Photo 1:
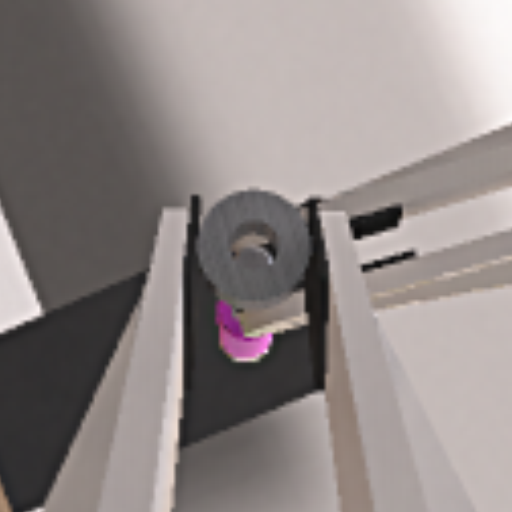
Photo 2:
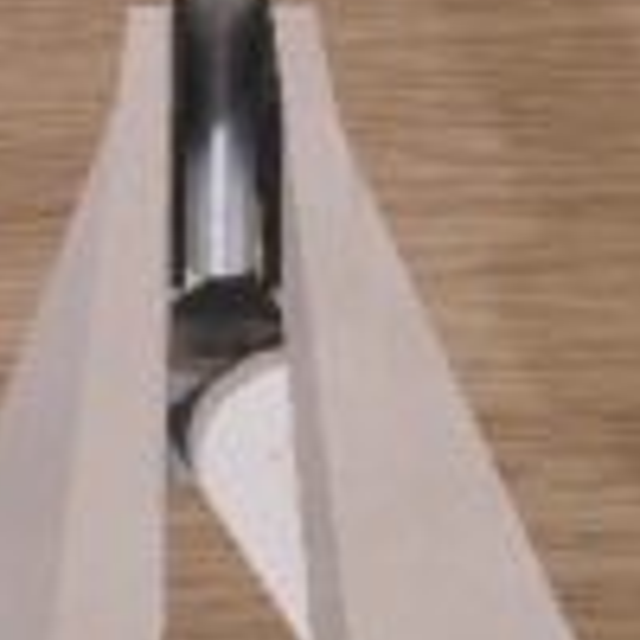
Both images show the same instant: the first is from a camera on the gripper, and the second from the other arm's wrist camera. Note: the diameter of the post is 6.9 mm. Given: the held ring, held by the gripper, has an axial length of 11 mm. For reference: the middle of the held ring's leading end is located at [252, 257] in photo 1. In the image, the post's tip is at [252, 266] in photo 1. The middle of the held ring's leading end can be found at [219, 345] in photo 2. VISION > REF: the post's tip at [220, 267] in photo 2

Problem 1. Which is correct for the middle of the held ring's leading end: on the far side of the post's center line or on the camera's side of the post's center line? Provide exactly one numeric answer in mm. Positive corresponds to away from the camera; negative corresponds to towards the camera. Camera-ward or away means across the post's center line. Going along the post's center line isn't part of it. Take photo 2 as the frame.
0
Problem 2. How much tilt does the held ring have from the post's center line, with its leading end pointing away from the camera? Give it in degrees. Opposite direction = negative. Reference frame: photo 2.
0.0
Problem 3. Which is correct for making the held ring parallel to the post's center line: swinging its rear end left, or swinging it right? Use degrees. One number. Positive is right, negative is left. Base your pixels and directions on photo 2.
0.0
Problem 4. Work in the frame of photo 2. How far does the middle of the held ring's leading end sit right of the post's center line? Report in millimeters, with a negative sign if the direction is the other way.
0
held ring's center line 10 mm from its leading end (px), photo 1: [254, 246]
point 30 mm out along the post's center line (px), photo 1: [255, 232]
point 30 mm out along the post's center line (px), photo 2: [219, 539]
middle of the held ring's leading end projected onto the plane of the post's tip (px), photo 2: [219, 267]
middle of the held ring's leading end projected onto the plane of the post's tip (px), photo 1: [252, 266]
